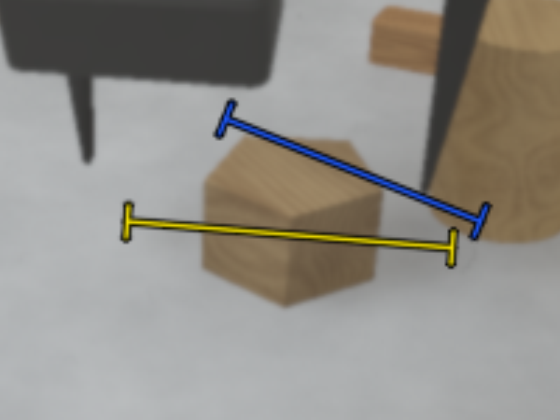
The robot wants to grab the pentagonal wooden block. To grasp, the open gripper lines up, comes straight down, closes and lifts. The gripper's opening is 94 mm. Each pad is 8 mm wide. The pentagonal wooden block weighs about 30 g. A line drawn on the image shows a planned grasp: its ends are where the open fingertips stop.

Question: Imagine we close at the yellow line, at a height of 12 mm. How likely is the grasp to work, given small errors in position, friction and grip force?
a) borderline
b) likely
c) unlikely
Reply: b
